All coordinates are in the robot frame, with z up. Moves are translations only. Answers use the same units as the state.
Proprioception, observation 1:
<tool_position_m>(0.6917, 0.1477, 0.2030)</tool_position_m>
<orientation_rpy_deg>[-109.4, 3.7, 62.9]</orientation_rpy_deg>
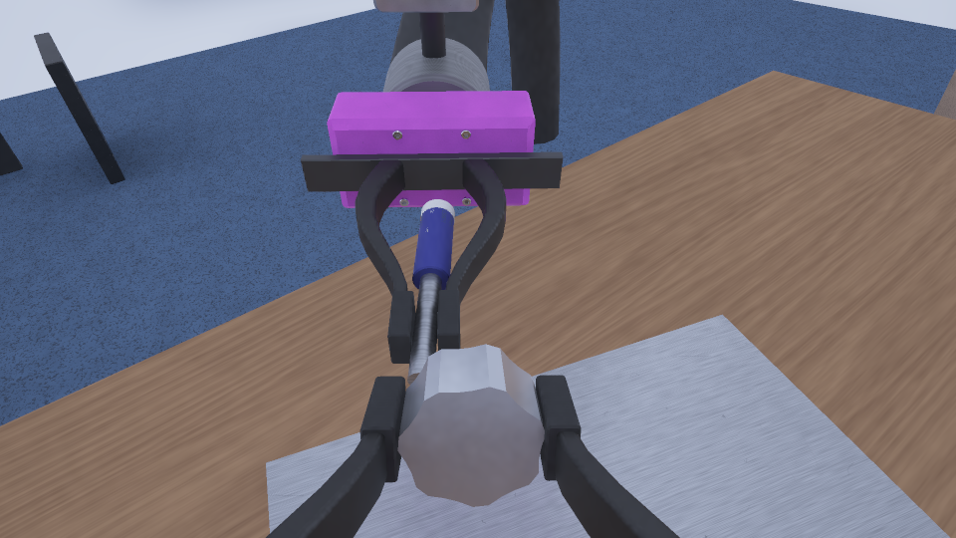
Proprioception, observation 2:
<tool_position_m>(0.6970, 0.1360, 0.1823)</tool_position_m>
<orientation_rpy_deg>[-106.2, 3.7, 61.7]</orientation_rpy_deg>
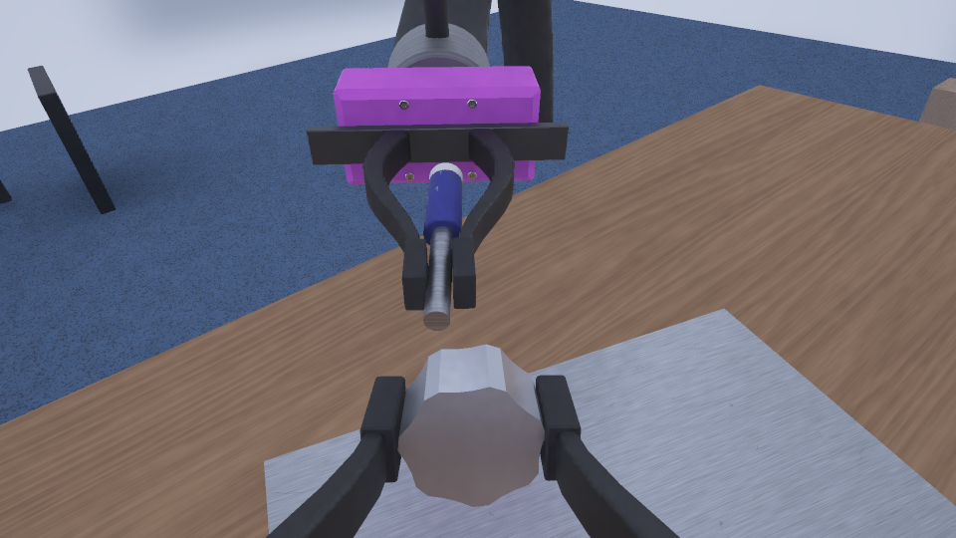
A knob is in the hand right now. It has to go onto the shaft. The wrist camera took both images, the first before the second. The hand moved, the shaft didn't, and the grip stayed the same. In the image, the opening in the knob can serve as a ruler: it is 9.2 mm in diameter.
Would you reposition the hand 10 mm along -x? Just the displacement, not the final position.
(-0.0100, 0.0000, 0.0000)
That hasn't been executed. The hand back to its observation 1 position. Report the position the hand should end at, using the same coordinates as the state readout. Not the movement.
(0.6917, 0.1477, 0.2030)
